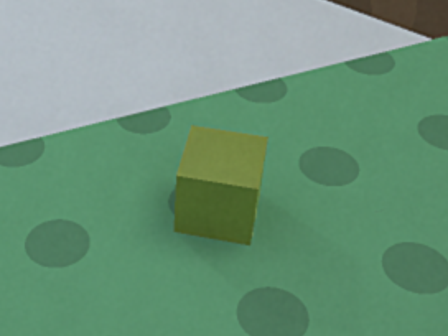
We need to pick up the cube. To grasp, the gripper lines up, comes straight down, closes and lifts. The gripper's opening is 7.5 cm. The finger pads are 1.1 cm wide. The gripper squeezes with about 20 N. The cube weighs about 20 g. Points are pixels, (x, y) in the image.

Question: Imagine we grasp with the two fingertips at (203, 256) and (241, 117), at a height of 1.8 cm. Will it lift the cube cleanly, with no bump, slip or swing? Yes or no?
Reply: Yes
